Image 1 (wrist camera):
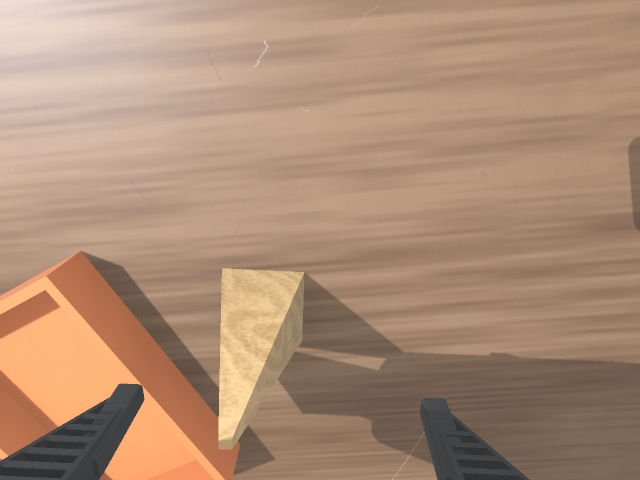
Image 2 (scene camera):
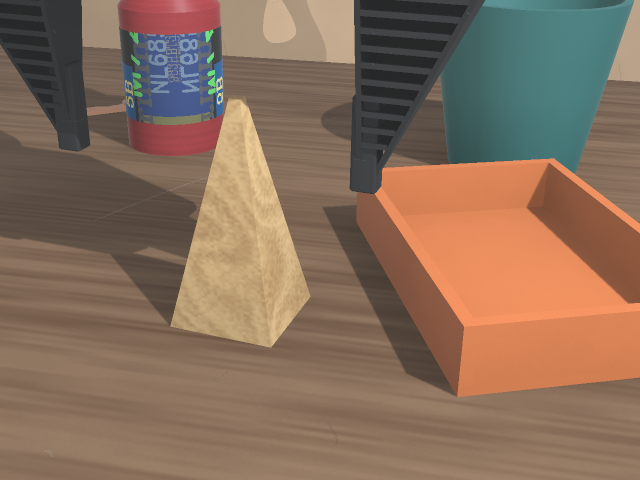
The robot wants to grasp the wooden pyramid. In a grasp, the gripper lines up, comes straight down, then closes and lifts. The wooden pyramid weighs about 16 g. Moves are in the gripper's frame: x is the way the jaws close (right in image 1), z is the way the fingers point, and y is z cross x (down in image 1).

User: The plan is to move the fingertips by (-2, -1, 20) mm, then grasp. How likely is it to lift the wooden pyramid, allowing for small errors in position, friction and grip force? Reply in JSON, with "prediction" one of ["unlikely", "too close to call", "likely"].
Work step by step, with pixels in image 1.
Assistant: Open fingertips: (161, 350) and (404, 362)
Their height above the table: 23 mm
Way in: clear.
The fingers overlap it by 32 mm from their tips.
Width at the pads: 22 mm
Once gripped, the pads press on it about 15° from head-on.
Weight: about 16 g
Center of mass: (256, 332), 7 mm horizontally from the middle of where it's gripped
The pads can hold that.
Answer: {"prediction": "likely"}

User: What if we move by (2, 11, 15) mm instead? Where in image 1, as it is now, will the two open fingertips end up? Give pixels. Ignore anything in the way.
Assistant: (171, 385) and (414, 397)
